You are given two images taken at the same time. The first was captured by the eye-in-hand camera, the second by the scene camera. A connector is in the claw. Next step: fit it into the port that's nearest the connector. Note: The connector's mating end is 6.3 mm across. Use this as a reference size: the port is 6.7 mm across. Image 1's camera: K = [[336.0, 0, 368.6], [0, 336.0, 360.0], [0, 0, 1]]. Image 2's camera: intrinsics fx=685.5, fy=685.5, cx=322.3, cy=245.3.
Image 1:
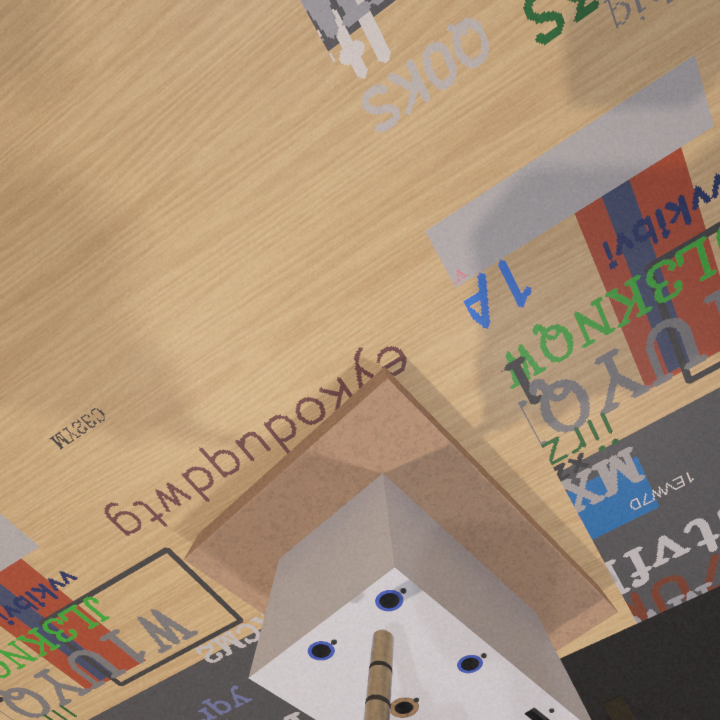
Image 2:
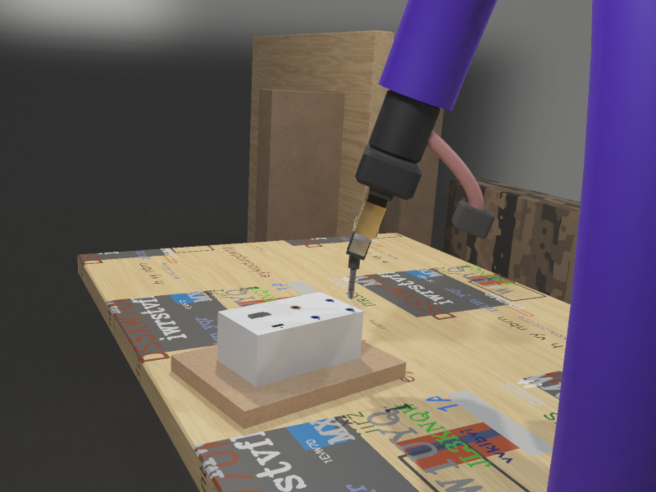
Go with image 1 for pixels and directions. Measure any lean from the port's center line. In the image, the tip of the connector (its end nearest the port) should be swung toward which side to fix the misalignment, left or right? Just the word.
left
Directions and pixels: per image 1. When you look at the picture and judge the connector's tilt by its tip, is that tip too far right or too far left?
The tip is too far right.
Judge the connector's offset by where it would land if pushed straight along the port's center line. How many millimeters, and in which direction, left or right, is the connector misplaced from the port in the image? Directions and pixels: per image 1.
2.7 mm, left
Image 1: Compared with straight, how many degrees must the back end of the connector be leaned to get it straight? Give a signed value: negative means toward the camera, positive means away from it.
+2°
